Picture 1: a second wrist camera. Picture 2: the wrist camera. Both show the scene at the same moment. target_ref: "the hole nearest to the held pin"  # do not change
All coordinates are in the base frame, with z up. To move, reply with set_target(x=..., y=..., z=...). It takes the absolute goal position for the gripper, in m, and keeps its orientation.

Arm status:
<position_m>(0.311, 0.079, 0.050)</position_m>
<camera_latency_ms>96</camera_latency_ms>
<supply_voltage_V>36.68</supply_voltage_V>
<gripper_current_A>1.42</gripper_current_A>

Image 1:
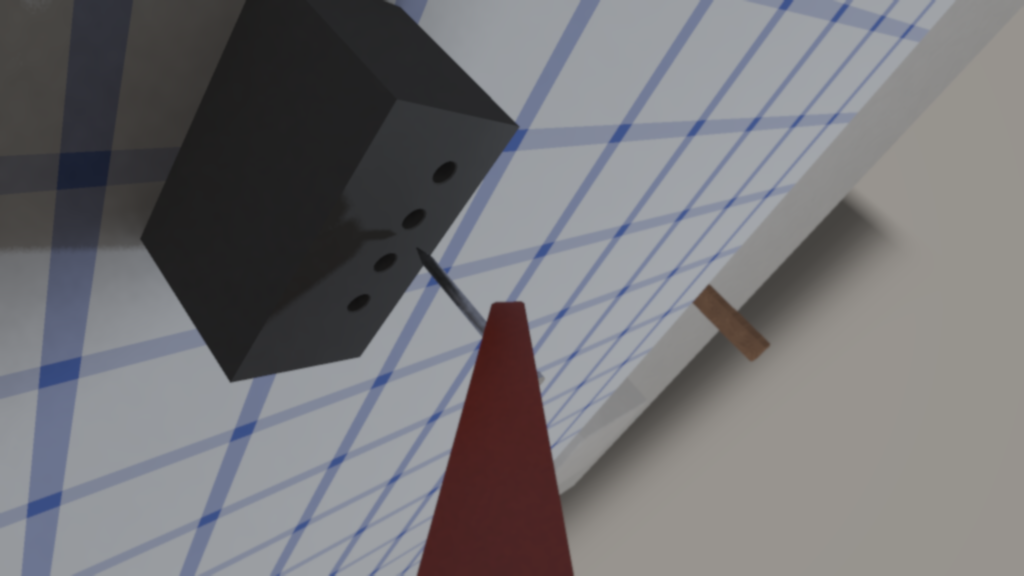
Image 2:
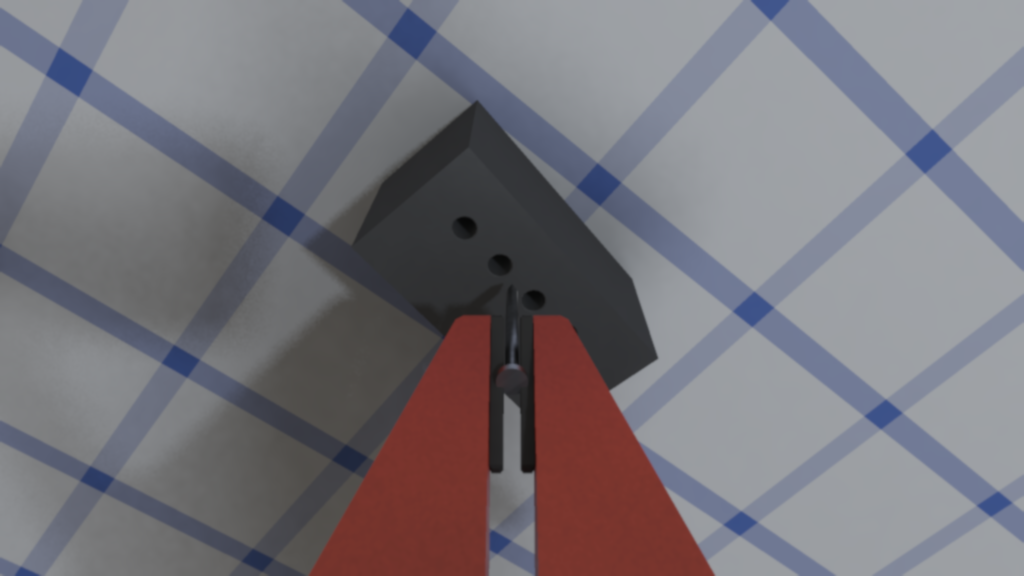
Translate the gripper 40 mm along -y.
set_target(x=0.311, y=0.039, z=0.050)

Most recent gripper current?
1.42 A

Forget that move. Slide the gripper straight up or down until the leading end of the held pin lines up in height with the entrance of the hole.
set_target(x=0.311, y=0.079, z=0.047)
